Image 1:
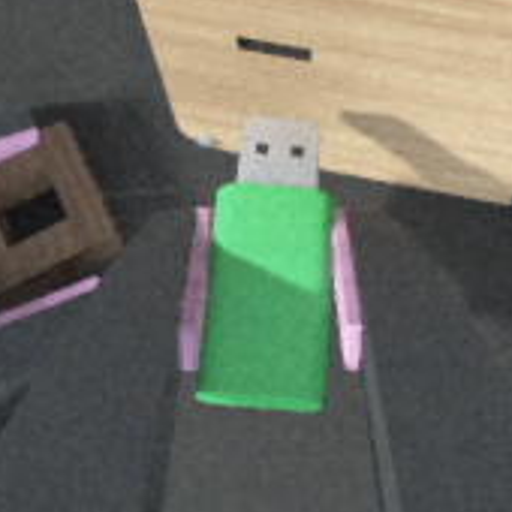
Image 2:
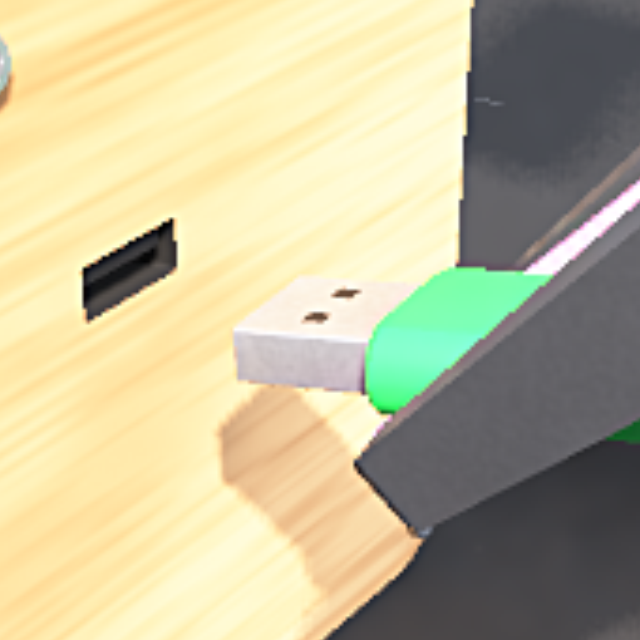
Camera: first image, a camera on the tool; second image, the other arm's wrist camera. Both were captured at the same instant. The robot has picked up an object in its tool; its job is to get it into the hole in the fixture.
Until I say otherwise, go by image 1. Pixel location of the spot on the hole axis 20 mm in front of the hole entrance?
[246, 167]
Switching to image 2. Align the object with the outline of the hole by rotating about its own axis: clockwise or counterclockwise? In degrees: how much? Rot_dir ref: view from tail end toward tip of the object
2° counterclockwise
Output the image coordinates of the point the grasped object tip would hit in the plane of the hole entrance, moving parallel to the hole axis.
[158, 298]
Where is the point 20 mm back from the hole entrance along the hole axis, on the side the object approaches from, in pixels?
[345, 326]
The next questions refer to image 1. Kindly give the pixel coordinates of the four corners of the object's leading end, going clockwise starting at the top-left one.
[244, 114], [321, 120], [319, 133], [244, 127]
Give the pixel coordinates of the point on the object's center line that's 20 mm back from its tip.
[271, 246]
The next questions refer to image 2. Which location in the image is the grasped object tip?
[267, 327]
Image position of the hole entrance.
[130, 269]
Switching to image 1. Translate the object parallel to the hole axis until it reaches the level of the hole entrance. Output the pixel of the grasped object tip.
[295, 63]
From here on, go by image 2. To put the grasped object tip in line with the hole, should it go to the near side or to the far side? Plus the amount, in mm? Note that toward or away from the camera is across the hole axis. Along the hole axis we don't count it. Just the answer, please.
4.9 mm to the near side
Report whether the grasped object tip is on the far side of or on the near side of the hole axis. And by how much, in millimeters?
4.9 mm to the far side
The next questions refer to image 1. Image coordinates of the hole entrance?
[274, 49]
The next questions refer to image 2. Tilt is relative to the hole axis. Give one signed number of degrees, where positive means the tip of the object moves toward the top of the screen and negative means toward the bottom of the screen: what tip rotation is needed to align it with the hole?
9
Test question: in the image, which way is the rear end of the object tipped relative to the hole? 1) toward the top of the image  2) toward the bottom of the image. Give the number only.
1
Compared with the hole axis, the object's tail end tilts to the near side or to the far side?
Far side
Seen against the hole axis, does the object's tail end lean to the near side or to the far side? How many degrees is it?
3° to the far side
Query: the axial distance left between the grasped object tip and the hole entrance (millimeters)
10.7
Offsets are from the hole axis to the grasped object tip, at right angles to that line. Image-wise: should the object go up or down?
Up
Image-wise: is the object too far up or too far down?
Too far down
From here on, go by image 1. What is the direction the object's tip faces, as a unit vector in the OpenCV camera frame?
[0.08, -0.83, 0.55]
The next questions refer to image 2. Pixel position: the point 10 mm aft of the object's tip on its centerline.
[384, 337]
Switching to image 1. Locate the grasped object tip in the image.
[282, 124]
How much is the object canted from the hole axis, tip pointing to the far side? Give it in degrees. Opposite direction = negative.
7
